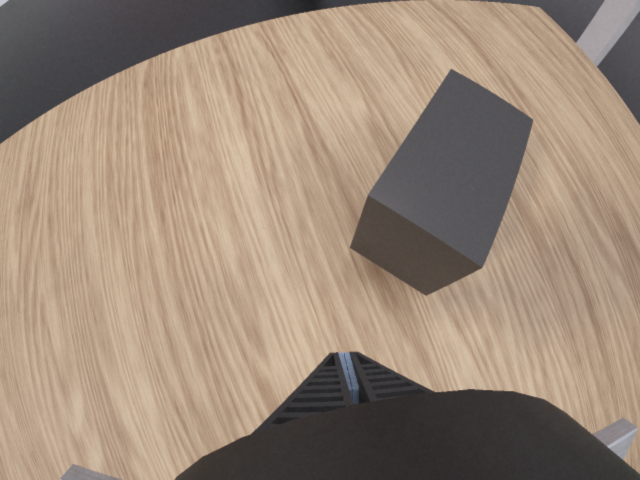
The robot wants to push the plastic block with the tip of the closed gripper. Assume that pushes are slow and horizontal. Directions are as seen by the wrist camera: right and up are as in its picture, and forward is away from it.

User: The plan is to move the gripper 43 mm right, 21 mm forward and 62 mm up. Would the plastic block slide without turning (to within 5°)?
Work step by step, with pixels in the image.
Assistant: The push goes from (343, 365) to (441, 201).
In the image, it goes mostly up.
The center of mass is at (443, 183). Projected to the push's height, it's at (464, 155).
The push's line passes through the center of mass.
Pushing up, through the center of mass, slides it with almost no turn.
Answer: Yes.
